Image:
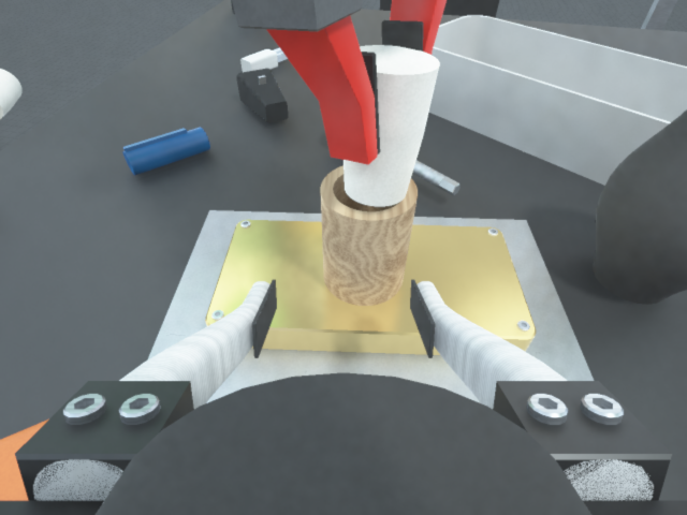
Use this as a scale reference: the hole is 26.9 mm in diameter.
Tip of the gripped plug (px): (375, 188)
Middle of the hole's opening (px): (368, 188)
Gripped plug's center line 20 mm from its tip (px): (381, 135)
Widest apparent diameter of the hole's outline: 72 px
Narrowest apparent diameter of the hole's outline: 43 px
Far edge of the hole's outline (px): (370, 168)
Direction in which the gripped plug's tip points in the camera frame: [-0.05, 0.75, 0.66]
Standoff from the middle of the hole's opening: 4.4 mm
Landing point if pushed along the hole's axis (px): (374, 198)
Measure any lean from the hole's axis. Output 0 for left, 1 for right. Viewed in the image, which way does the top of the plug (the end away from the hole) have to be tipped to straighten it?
0
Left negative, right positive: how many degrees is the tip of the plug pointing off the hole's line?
-2.1°
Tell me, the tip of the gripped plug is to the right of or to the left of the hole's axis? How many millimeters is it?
Right, 2.3 mm
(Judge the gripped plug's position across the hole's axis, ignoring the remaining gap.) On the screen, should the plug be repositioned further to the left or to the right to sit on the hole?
It should be repositioned further to the left.
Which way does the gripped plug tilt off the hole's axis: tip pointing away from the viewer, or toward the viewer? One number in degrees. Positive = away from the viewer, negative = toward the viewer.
-4.5
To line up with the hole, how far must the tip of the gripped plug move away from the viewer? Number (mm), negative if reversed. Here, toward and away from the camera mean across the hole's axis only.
5.8
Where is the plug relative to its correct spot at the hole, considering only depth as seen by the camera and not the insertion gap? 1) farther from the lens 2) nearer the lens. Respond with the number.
2
